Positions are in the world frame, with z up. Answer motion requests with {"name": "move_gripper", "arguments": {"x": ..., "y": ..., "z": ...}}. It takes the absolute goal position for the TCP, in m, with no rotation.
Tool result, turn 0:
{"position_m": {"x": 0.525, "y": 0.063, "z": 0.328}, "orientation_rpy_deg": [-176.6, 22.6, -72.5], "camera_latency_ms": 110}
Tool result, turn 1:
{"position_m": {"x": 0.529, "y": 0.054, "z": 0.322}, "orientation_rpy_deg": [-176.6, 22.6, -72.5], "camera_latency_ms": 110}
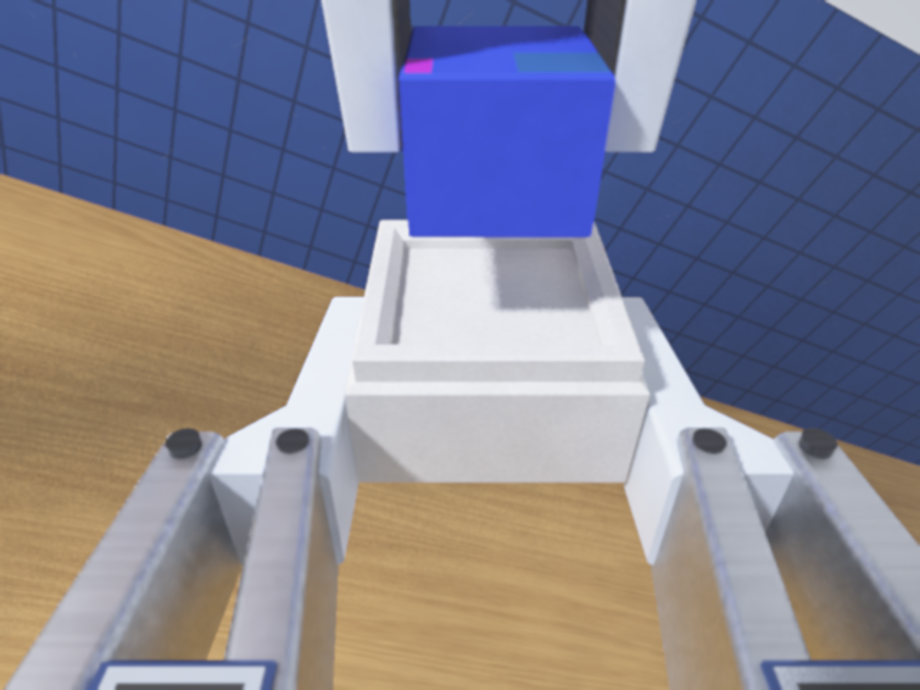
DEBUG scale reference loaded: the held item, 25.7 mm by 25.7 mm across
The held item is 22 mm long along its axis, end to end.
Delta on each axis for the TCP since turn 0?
{"x": 0.004, "y": -0.009, "z": -0.006}
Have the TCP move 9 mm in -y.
{"name": "move_gripper", "arguments": {"x": 0.529, "y": 0.045, "z": 0.322}}
